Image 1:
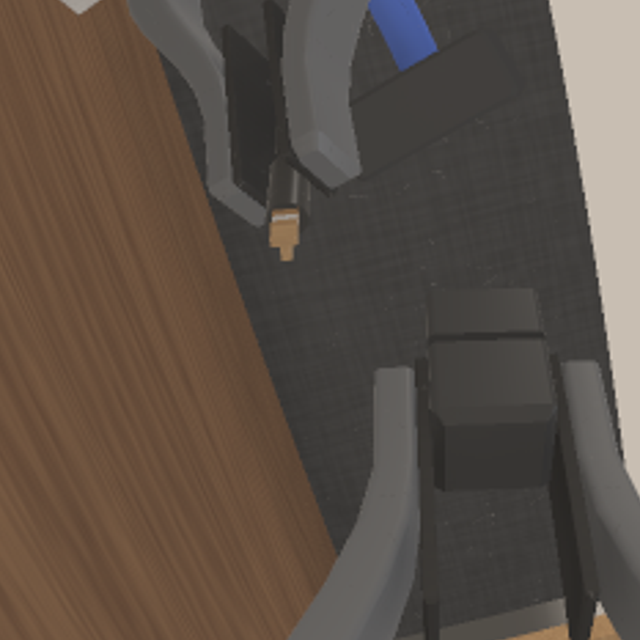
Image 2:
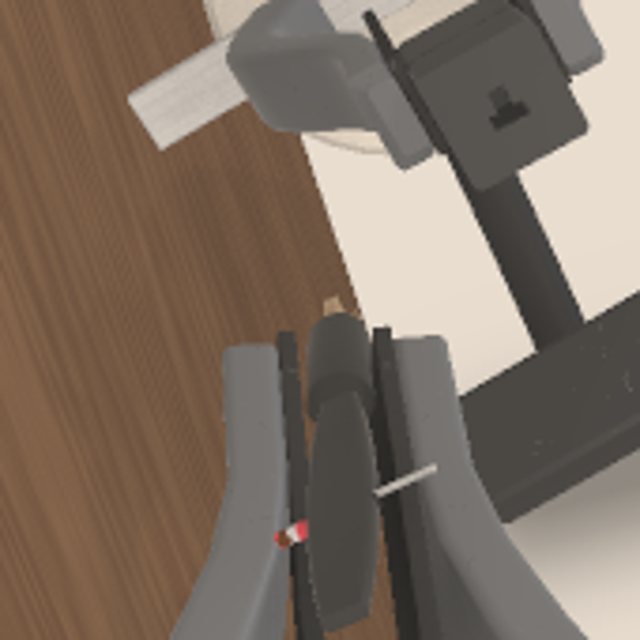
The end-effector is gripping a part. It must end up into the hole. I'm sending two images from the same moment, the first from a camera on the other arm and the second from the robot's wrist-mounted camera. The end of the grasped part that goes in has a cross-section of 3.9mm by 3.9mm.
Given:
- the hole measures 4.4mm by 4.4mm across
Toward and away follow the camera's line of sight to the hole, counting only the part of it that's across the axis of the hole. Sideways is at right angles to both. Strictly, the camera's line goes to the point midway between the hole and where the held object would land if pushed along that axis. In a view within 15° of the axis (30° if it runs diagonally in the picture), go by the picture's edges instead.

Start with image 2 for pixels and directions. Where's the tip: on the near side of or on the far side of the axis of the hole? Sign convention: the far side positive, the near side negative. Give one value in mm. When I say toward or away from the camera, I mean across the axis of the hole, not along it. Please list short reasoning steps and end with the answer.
Image 2: tip at [337, 312], hole at [504, 106]
Image 1: tip at [285, 250], hole at [480, 331]
Let g be the gap along the axis, d the offset away from image 2's camera, and s the offset to the right in image 2
s ≈ -26.2 mm
In image 2 it looks 6.7 mm out along the axis: 0.28 g + 0.92 d + 0.29 s = 6.7
In image 1 it looks 15.0 mm out along the axis: 0.66 g + 0.75 d + 0.03 s = 15.0
Solving: g = 9.6 mm, d = 12.6 mm
Answer: 12.6
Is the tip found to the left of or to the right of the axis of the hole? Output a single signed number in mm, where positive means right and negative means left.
-26.2
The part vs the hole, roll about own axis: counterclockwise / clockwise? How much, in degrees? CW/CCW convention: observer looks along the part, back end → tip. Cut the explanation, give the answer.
clockwise, 3°
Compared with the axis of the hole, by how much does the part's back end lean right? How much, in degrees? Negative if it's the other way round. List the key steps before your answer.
Tip at [337, 312]
50 mm back along its center line: [343, 551]
If it were straight, that would be at [372, 546]
The difference has a component of 28.7 px left
At about 12.6 px/mm, that's 28.7 / 12.6 = 2.3 mm
Its back end leans asin(2.3 / 50) = 3° that way, so its tip points right
Answer: -3
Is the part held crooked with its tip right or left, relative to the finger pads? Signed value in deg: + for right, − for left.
5
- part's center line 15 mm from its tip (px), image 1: [288, 195]
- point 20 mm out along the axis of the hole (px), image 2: [538, 149]
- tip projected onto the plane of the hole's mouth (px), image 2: [333, 281]
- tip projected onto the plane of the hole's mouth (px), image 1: [279, 292]
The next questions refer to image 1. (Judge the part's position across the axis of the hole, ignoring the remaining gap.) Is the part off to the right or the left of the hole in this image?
The left
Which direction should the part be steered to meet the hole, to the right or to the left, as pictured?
It should be steered to the right.
